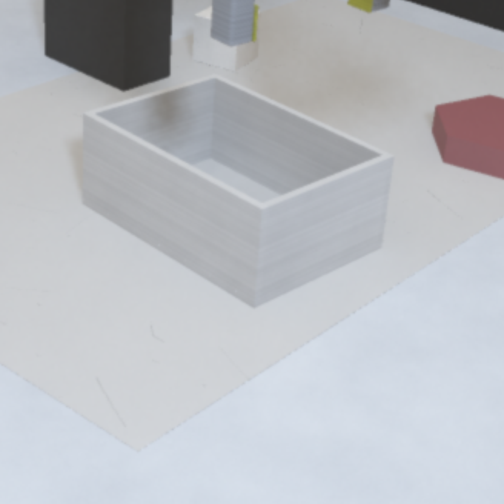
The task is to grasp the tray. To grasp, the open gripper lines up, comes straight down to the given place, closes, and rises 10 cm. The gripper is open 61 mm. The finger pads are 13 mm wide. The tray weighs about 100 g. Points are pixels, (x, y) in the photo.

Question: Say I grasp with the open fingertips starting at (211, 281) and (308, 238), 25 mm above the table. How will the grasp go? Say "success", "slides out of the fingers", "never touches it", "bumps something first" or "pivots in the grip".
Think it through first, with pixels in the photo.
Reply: Way in: a finger hits the tray at (325, 178).
Answer: bumps something first
